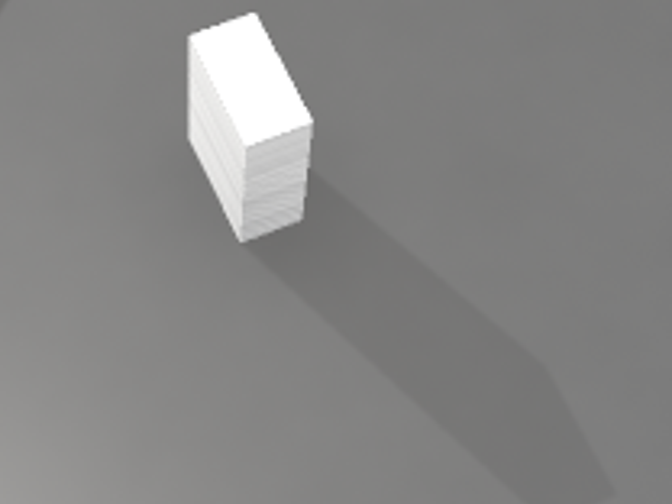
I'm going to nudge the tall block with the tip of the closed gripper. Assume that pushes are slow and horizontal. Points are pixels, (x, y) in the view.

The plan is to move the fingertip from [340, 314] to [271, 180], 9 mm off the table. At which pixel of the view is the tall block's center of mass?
[247, 130]

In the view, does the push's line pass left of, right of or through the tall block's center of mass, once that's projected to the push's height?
Right of it

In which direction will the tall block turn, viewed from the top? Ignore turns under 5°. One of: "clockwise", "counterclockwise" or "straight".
counterclockwise
